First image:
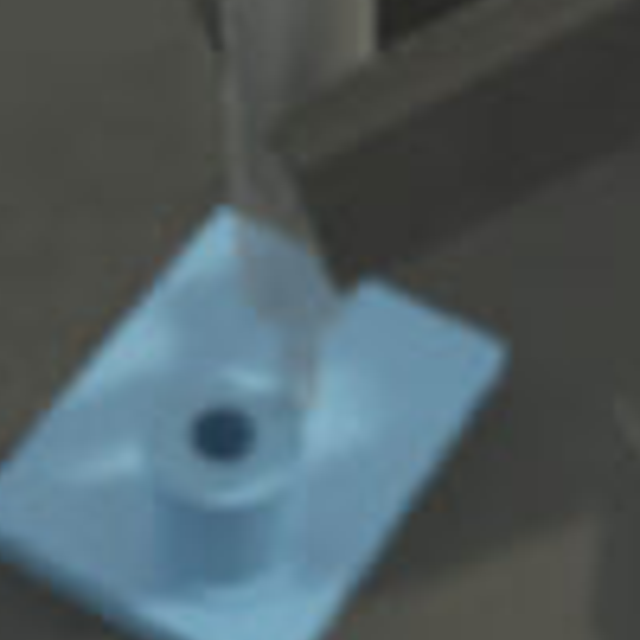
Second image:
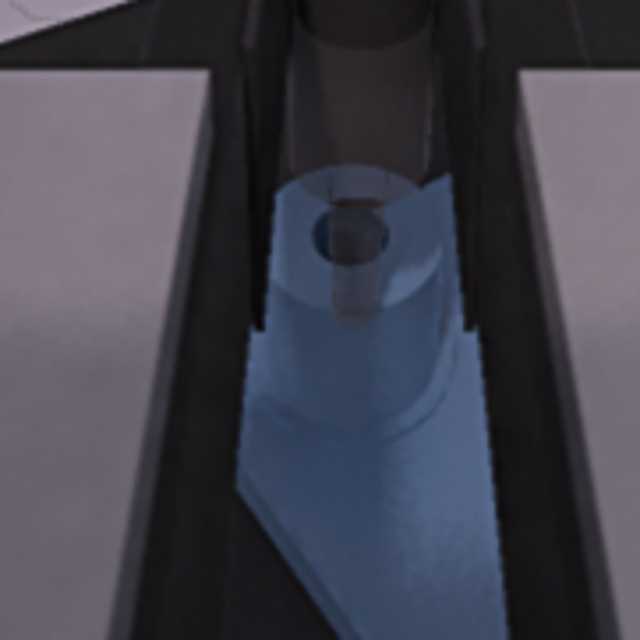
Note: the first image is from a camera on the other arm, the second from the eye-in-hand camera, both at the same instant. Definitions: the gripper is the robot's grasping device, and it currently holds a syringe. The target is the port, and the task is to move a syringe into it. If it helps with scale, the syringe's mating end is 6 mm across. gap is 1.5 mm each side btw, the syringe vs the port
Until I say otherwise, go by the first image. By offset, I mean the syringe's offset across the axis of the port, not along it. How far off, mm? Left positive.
-10.0 mm
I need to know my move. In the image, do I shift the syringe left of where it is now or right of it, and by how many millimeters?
Left of it, 10.0 mm
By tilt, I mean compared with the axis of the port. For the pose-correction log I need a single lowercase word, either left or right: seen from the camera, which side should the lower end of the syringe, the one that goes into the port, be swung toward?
left
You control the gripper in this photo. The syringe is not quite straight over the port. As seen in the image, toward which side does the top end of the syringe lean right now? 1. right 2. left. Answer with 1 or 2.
2
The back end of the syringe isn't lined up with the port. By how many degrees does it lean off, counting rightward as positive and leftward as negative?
-2°
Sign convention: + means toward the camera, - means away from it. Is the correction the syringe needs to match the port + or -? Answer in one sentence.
The correction is +.
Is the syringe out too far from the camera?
Yes
